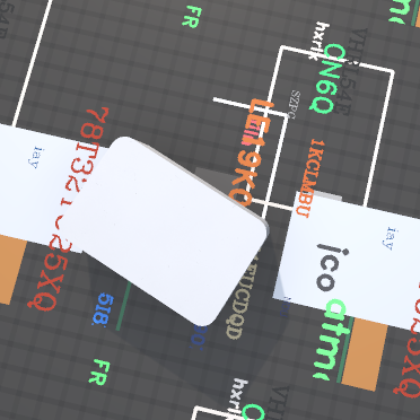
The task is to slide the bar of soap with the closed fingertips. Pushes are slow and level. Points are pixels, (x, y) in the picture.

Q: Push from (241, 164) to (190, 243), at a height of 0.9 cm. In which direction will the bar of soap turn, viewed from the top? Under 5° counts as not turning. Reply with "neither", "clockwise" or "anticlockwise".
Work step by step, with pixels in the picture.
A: In the picture, it goes mostly down.
The center of mass is at (169, 228).
The push's line passes right of the center of mass.
Pushing down, right of the center of mass, turns it clockwise.
Answer: clockwise
